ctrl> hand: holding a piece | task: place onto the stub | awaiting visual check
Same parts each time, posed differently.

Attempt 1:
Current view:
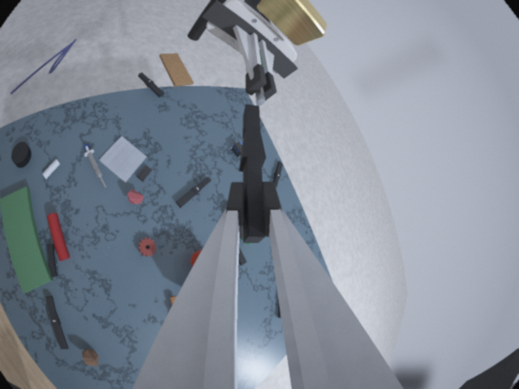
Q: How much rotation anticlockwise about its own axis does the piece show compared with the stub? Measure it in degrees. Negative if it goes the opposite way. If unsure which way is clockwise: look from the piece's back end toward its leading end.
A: 32
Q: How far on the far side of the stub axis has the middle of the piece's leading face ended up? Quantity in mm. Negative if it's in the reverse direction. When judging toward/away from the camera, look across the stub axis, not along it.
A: 6.3
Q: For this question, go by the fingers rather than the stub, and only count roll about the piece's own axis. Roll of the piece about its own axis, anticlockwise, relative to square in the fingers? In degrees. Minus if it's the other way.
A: -11
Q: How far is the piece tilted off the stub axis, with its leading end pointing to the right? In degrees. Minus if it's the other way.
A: 2
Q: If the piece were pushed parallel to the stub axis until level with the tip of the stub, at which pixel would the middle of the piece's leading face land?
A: (251, 110)

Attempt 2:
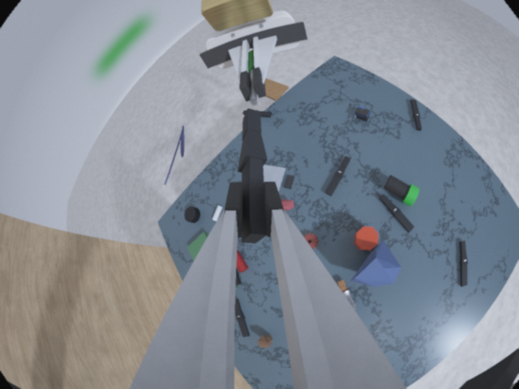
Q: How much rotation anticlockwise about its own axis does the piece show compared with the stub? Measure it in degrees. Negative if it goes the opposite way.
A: -40
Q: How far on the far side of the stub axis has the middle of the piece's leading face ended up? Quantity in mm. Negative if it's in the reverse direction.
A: 2.9
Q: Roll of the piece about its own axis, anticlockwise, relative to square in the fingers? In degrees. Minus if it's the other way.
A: -19
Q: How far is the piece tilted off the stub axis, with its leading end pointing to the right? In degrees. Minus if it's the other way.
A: 0
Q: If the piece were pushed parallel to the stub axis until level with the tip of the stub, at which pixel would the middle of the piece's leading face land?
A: (251, 105)

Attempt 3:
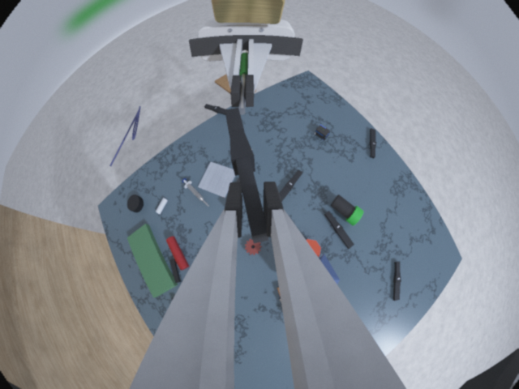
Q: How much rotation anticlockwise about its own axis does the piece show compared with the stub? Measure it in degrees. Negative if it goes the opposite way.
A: 4
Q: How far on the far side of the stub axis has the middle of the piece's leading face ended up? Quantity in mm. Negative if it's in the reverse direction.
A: -0.3
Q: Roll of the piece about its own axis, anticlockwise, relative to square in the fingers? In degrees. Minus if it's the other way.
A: 4
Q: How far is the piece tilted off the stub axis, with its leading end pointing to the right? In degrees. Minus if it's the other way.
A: -10
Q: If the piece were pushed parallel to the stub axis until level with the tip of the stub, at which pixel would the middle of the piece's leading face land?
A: (232, 110)

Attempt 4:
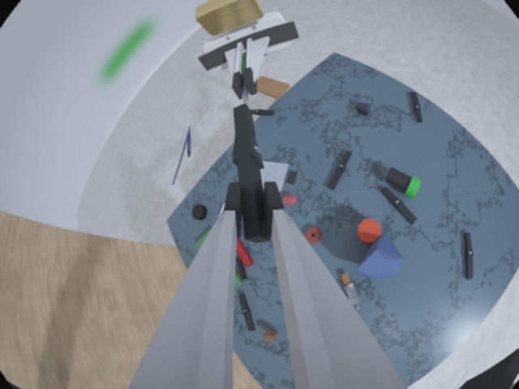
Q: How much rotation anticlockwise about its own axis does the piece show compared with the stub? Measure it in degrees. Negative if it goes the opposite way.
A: 1
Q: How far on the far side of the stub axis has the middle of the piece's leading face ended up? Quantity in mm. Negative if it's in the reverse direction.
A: -8.2
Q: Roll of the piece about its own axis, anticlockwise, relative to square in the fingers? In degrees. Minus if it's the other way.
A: 25
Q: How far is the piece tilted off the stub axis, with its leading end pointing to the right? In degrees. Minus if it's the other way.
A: -5
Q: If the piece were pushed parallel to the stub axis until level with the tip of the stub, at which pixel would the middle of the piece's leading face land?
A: (243, 91)

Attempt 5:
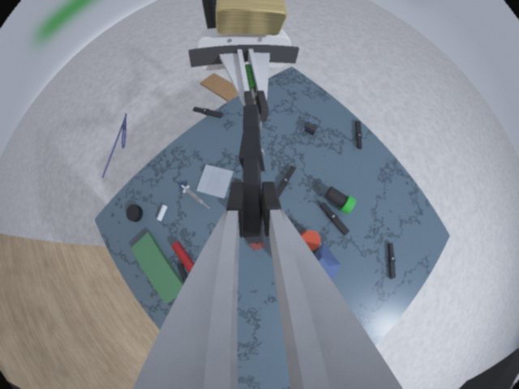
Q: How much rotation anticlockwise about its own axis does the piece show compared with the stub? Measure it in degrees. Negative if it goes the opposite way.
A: 12
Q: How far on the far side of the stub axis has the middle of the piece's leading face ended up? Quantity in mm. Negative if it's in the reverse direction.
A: -21.5
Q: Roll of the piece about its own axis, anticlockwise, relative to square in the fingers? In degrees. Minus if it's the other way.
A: 10
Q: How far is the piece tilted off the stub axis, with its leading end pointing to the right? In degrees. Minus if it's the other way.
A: 6
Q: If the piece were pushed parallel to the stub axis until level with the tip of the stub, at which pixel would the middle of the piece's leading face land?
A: (251, 109)

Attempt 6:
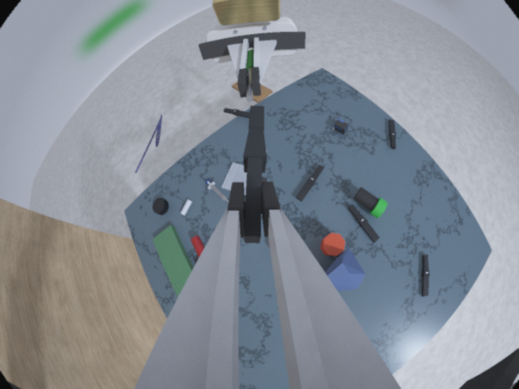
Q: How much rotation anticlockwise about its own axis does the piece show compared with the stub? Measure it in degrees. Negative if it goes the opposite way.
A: -9
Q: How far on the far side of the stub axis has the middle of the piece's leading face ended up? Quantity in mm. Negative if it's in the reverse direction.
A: -1.7
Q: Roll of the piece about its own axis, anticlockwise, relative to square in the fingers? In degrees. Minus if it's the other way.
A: 0
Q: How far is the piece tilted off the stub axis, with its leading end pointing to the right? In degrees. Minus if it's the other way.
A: 2
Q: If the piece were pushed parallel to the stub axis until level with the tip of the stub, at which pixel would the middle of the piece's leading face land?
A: (257, 97)

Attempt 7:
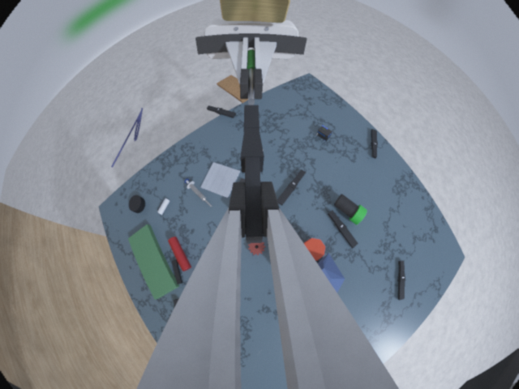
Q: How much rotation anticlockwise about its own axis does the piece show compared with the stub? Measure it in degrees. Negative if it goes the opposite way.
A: 0
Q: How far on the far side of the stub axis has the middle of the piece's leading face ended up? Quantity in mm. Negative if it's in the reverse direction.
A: 0.0
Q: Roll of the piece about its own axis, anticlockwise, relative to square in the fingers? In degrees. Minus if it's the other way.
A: 0
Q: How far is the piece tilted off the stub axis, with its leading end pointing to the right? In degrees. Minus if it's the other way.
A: 0
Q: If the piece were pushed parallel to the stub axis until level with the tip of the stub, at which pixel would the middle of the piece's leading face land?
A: (251, 101)

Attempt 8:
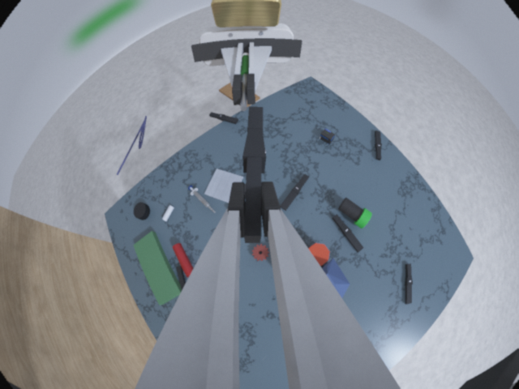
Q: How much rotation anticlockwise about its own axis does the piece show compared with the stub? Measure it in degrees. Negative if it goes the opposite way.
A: -3
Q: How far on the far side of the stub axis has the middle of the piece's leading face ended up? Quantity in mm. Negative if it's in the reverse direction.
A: -0.5
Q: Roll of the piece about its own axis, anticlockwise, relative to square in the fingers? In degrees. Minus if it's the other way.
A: 0
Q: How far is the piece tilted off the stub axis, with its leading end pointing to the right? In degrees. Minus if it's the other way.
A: 2
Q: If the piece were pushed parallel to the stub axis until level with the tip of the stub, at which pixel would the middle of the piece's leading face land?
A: (255, 107)
